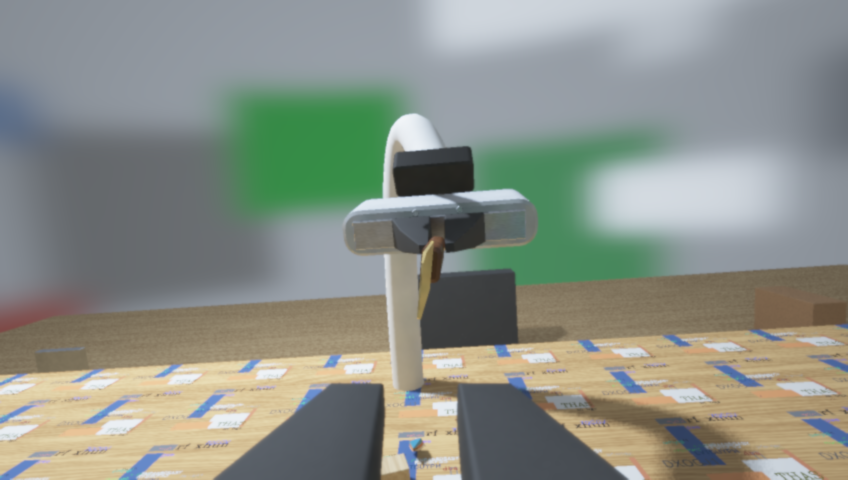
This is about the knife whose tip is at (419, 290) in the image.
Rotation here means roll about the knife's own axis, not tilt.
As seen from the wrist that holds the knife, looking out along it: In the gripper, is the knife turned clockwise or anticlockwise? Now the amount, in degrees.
anticlockwise, 9°

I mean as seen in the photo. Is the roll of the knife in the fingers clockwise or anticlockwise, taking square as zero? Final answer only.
clockwise
